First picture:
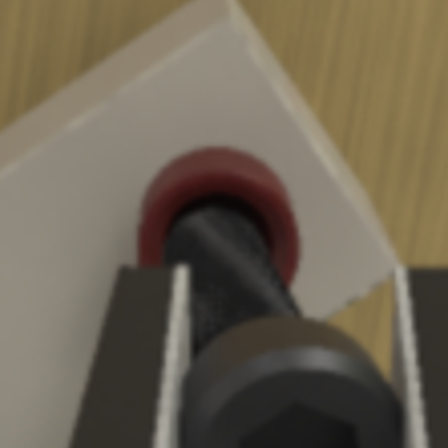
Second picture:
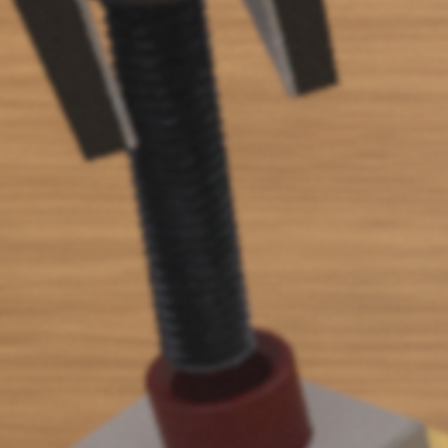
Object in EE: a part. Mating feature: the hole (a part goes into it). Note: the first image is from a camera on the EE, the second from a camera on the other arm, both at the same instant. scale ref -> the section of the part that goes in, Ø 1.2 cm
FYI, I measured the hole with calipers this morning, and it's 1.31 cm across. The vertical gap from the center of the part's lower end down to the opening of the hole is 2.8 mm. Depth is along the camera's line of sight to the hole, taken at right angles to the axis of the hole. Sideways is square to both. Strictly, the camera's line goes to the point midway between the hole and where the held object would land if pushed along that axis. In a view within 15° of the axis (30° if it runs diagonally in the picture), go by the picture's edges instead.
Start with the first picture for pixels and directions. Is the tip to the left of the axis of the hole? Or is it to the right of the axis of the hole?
left

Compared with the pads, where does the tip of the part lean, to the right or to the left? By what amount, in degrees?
9 degrees left

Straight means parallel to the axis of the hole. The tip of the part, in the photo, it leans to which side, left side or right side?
left

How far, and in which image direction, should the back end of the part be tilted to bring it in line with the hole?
5° to the left

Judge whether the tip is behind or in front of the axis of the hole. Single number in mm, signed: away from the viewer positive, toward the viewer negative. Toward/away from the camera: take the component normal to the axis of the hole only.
0

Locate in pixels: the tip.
[212, 258]

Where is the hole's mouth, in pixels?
[218, 250]

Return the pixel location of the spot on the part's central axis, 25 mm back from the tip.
[240, 325]

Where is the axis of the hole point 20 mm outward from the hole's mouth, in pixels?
[222, 301]

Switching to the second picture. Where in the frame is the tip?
[208, 350]

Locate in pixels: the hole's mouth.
[218, 365]

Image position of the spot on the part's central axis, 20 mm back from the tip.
[186, 212]

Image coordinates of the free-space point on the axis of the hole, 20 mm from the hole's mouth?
[182, 232]

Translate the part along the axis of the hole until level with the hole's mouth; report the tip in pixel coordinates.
[213, 368]

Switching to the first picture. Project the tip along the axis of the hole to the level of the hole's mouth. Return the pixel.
[211, 251]
